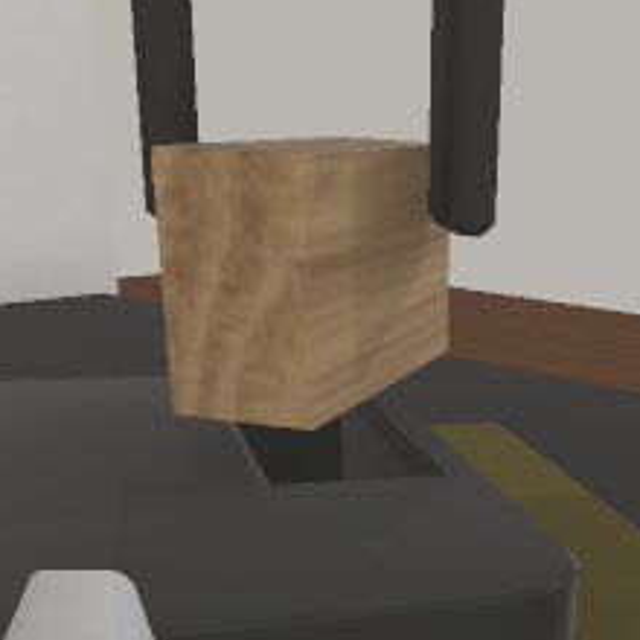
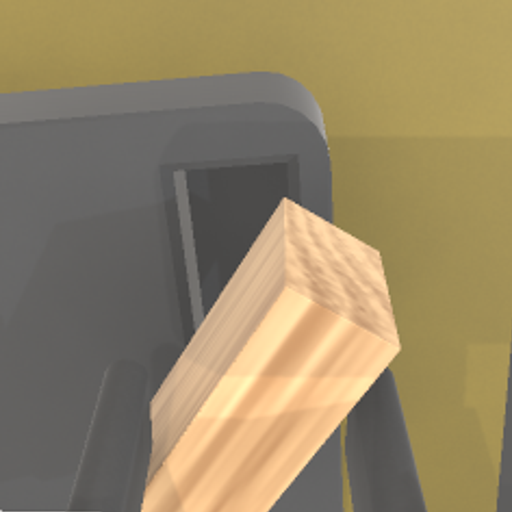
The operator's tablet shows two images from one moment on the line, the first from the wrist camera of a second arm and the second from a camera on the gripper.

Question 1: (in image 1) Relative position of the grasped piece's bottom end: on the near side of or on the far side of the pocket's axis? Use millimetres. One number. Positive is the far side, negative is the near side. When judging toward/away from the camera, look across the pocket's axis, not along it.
-2.2

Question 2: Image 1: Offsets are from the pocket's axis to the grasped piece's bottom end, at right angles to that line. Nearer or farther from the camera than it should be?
nearer

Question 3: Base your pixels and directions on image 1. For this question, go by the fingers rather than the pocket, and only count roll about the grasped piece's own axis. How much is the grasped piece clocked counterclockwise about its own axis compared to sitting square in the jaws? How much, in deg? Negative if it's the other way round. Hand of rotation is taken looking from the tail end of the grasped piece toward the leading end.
-30

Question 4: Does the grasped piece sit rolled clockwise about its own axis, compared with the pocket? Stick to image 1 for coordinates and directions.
yes

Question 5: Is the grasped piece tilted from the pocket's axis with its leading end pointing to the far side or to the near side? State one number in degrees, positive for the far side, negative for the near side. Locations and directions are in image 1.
1

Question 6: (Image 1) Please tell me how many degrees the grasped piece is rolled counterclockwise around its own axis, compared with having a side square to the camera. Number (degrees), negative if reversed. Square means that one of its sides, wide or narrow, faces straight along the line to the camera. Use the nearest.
-24

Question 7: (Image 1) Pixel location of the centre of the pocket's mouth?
(313, 425)

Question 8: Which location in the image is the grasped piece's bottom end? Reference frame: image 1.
(328, 379)

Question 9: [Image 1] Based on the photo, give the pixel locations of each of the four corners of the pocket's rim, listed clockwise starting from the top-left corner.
(222, 388), (341, 384), (427, 471), (275, 480)

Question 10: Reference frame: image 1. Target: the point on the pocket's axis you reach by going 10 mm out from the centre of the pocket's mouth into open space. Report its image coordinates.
(311, 356)

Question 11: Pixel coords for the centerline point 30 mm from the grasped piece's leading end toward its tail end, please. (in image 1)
(321, 154)

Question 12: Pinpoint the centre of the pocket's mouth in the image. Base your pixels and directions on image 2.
(243, 306)

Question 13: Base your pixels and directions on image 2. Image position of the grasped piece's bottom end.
(253, 338)

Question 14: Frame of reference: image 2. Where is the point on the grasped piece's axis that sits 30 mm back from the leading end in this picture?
(248, 440)

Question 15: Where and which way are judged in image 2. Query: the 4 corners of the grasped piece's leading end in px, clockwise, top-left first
(284, 196), (379, 251), (227, 454), (142, 414)

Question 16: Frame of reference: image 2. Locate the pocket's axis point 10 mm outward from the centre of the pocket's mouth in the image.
(241, 333)

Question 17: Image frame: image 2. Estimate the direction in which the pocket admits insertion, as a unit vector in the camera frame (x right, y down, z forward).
[0.02, -0.55, 0.84]

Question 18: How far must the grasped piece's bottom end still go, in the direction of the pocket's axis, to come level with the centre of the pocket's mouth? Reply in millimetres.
7.3 mm

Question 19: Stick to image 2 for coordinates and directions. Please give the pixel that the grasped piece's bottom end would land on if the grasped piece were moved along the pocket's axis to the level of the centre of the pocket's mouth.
(253, 318)

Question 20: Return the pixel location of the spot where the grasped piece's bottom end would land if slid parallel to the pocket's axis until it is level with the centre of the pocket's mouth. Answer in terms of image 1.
(329, 428)

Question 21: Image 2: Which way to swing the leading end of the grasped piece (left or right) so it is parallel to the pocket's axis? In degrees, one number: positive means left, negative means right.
0
